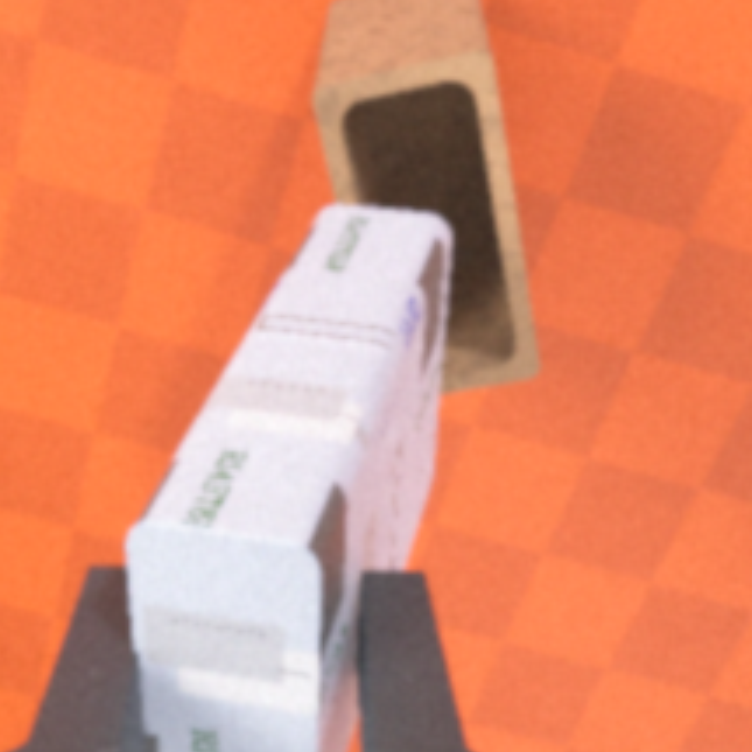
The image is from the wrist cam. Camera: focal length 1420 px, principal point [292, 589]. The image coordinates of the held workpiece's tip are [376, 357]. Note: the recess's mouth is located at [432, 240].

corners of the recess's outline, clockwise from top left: [335, 105], [473, 74], [520, 363], [396, 386]
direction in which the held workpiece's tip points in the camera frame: [0.24, -0.58, 0.78]
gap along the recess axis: 20.0 mm
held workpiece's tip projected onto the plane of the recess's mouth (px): [378, 304]
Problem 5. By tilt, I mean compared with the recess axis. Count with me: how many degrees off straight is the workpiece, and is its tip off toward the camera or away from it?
2 degrees, toward the camera.
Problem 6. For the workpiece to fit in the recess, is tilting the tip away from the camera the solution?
Yes
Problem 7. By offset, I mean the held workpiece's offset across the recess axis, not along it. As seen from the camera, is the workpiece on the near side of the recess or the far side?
far
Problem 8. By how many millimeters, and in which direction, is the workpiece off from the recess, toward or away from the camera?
10.6 mm away from the camera
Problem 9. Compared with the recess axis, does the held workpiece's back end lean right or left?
left
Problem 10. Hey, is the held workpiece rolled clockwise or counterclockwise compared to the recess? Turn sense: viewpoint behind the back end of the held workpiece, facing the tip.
clockwise
